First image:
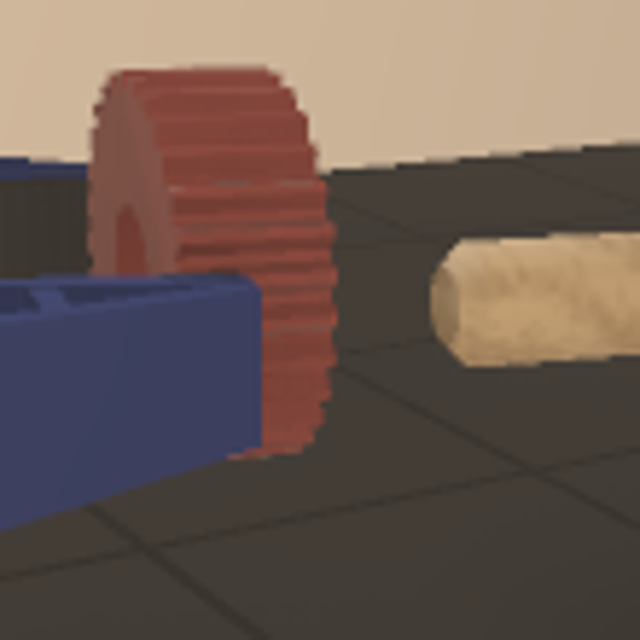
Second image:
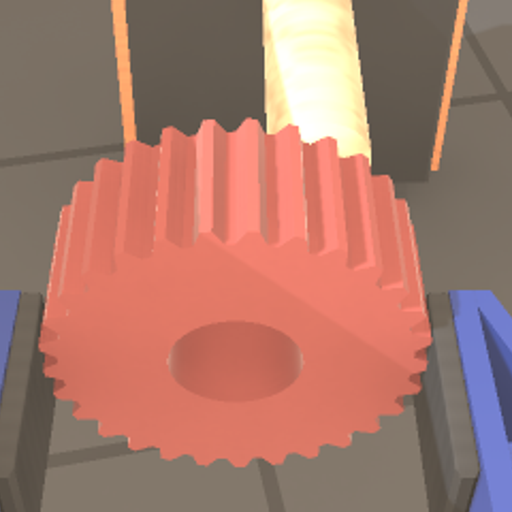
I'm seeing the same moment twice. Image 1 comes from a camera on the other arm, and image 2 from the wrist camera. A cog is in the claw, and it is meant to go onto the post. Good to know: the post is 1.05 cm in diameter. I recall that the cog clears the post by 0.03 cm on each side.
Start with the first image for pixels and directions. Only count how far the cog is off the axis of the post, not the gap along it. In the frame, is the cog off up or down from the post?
up
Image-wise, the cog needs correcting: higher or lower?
Lower
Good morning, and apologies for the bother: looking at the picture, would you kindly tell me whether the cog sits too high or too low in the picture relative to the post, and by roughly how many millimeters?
Too high, by 5 mm
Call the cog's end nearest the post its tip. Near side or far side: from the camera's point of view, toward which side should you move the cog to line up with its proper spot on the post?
Near side
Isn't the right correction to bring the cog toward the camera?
Yes
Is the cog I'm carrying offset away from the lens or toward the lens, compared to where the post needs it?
It's offset away from the lens.
